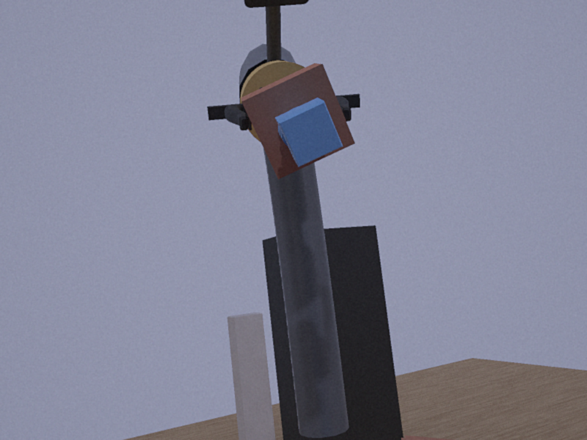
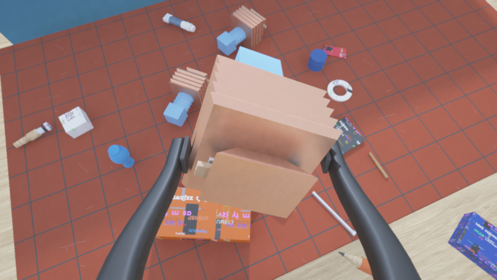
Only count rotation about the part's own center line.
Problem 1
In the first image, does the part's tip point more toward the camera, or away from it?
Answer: toward

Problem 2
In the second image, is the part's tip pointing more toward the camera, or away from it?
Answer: away

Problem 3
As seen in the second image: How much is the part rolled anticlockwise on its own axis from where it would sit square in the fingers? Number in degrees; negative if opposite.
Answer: -20.0
